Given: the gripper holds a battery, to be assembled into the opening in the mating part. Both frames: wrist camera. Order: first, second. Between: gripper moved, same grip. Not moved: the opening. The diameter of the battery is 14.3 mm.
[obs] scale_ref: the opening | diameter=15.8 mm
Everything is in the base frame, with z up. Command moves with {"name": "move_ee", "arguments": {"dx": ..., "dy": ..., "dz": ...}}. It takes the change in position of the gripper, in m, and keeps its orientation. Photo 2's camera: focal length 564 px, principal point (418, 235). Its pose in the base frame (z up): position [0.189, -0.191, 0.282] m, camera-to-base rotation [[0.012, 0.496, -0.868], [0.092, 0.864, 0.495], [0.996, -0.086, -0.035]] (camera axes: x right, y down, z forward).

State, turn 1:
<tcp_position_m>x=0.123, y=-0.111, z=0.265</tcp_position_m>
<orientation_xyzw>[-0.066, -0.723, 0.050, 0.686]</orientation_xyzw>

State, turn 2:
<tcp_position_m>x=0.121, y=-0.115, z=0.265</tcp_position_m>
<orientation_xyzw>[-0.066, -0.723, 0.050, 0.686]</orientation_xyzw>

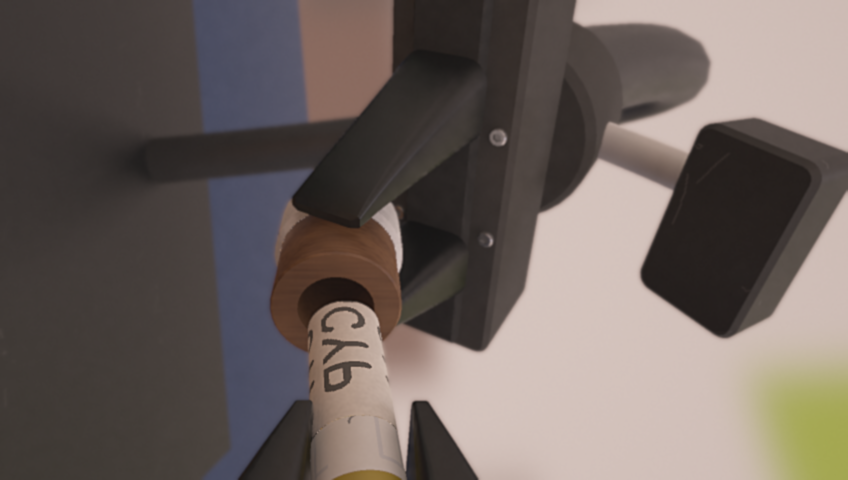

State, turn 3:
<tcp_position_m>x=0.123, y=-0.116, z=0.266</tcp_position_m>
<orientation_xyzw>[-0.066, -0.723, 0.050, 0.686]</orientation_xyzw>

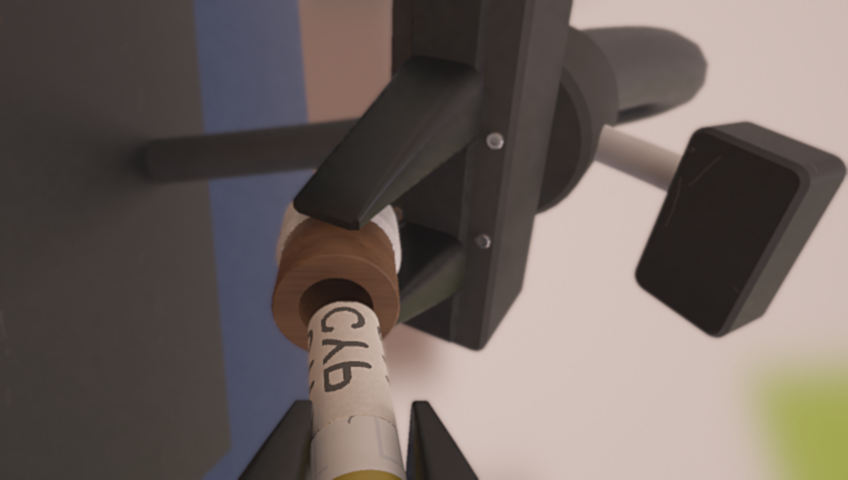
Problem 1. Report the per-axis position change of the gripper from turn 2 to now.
x=0.002, y=-0.001, z=0.001
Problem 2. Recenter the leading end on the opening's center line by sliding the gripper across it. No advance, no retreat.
{"name": "move_ee", "arguments": {"dx": 0.000, "dy": -0.001, "dz": -0.002}}
